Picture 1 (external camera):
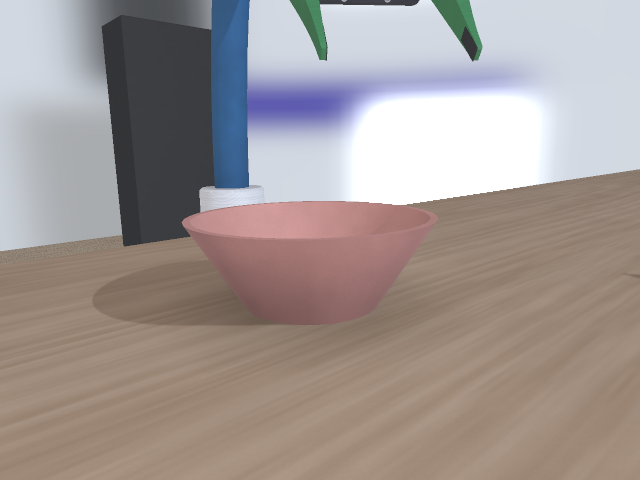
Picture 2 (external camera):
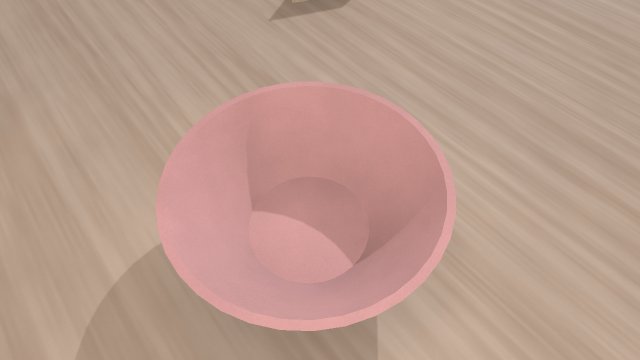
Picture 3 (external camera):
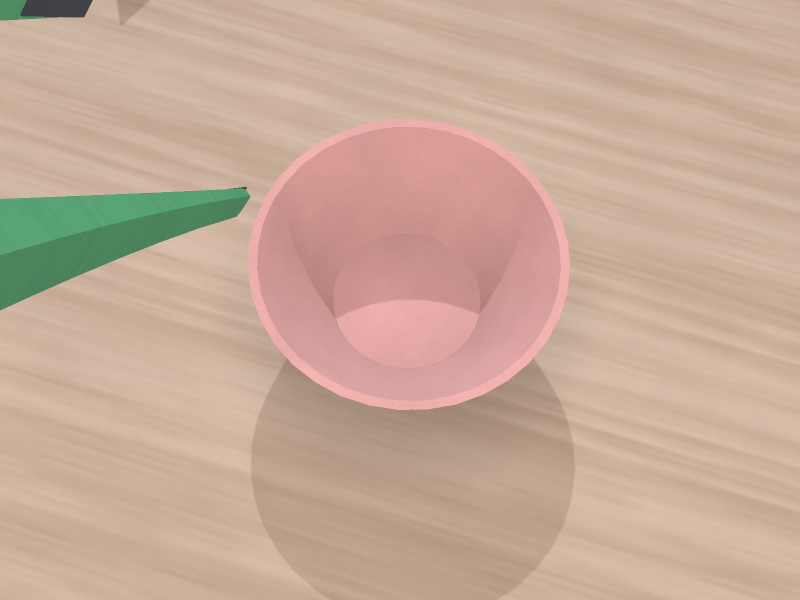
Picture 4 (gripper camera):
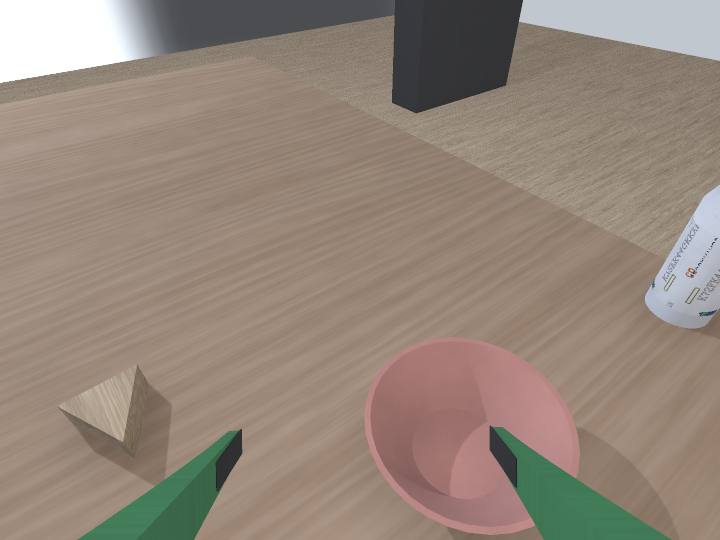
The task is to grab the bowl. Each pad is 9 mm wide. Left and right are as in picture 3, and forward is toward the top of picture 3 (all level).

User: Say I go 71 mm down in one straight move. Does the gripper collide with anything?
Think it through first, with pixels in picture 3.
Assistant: Path of the gripper's tip: (161, 98) to (192, 204)
Height above the table: 128 mm to 57 mm
Nothing is in the way.
Answer: No.
